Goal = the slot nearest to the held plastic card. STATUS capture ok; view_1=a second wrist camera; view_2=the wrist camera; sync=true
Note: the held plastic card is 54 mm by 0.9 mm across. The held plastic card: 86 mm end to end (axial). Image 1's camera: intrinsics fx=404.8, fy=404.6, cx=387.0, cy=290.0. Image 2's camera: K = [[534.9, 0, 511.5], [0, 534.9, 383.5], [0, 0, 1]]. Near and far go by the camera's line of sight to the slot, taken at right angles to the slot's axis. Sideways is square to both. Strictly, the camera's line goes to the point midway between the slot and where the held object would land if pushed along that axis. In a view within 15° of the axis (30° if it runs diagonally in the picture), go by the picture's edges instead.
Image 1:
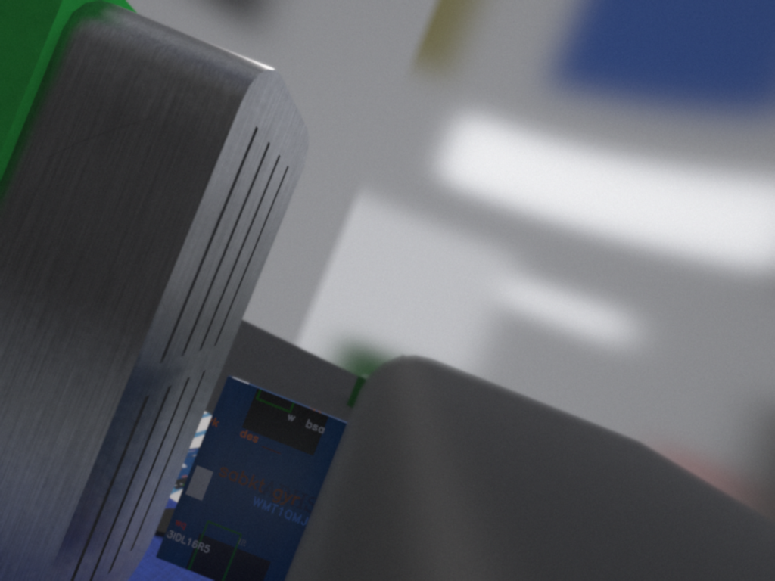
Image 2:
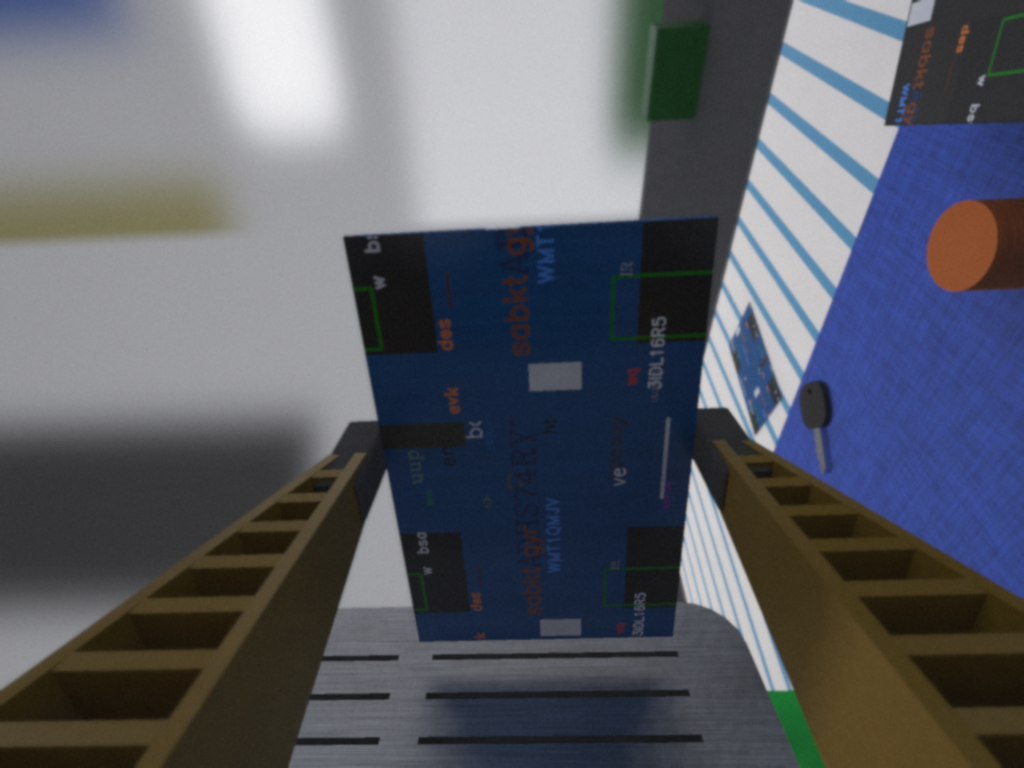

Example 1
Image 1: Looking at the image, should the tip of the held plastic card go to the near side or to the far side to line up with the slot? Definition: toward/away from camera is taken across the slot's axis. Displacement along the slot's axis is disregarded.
Far side
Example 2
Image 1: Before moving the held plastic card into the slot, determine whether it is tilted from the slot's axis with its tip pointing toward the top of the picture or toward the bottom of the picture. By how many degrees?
0°
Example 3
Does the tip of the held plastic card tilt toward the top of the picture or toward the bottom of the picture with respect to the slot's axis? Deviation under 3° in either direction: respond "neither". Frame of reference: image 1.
neither
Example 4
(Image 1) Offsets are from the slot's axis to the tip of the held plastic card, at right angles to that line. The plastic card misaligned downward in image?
No
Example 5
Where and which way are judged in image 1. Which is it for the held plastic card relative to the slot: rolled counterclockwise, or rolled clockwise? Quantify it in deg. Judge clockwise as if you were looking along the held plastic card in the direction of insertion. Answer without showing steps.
0°
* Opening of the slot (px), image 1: [168, 460]
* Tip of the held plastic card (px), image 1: [192, 465]
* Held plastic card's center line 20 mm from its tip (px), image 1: [259, 492]
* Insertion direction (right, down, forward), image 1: [-0.93, -0.38, 0.00]
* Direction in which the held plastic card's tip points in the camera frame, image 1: [-0.93, -0.37, 0.00]
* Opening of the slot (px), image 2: [554, 655]
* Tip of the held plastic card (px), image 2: [544, 638]
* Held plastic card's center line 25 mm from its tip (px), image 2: [541, 549]
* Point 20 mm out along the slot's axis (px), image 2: [553, 589]
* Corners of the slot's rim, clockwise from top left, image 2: [436, 654], [673, 650], [675, 656], [435, 660]
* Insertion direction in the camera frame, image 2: [0.05, 0.90, 0.44]
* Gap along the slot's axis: 7.3 mm
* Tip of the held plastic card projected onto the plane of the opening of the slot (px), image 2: [545, 661]
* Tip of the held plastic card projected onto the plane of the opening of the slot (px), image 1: [168, 456]
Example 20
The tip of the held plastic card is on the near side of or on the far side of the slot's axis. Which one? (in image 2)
Near side
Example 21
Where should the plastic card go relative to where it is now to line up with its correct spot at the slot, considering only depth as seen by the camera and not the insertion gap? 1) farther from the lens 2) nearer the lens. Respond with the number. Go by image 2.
1
